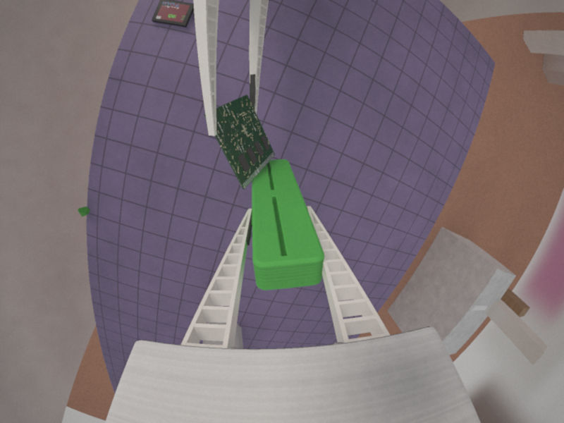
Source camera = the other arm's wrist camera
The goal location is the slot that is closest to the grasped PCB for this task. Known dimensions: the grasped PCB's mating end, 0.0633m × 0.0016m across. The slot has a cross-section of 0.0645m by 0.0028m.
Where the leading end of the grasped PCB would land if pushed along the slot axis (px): (261, 174)

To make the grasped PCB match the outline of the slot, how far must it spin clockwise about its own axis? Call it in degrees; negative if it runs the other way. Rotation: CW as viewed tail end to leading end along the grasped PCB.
-28
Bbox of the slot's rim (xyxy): [266, 161, 274, 189]

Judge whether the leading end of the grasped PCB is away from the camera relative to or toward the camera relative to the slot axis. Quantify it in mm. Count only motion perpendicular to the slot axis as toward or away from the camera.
Hard to tell from this view: somewhere between 9.0 mm toward and 1.0 mm away. I'd look again from closer, or from another side.

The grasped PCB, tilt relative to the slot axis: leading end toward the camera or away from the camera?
Toward
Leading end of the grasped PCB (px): (260, 170)

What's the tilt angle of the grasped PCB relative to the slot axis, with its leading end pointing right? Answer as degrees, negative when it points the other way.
21

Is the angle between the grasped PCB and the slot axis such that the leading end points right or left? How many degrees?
21° right
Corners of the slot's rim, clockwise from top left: (266, 161), (269, 161), (274, 189), (271, 189)
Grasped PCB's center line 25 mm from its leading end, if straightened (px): (259, 142)
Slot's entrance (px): (270, 173)
